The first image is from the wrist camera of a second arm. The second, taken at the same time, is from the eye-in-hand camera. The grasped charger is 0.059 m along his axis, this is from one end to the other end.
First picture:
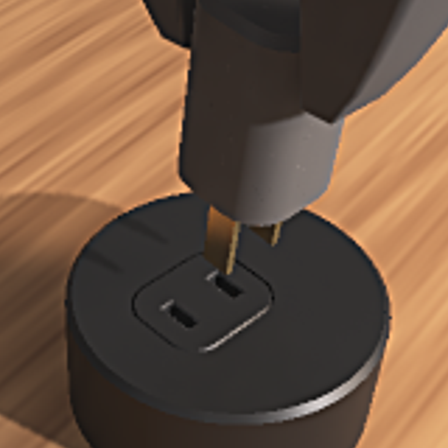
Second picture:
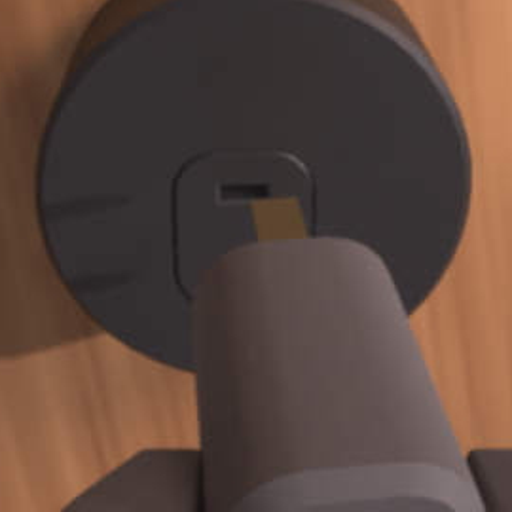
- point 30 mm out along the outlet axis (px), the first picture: [212, 183]
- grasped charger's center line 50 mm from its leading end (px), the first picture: [277, 37]
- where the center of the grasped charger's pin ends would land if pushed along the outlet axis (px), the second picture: [269, 199]

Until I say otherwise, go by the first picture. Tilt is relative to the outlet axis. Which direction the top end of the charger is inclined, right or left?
It is inclined to the right.
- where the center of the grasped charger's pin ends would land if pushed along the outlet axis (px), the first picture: [235, 297]
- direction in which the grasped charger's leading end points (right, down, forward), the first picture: [-0.08, 0.65, 0.75]

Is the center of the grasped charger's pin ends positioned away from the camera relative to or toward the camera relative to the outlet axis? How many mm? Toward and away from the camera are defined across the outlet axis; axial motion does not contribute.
away, 1.4 mm

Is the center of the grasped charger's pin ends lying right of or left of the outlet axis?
right
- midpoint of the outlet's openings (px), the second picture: [244, 231]
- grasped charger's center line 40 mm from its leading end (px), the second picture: [319, 447]

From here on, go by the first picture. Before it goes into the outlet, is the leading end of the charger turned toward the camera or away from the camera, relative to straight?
away

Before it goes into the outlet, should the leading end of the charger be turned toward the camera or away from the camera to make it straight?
toward
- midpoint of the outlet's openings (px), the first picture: [202, 299]
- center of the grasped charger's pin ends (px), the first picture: [240, 250]
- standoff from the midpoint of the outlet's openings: 12.7 mm
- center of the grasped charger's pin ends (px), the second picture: [273, 243]
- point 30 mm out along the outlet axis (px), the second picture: [249, 355]

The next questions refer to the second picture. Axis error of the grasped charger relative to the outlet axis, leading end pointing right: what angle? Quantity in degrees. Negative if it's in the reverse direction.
-4

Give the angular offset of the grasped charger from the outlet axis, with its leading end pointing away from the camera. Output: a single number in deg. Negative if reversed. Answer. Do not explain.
0
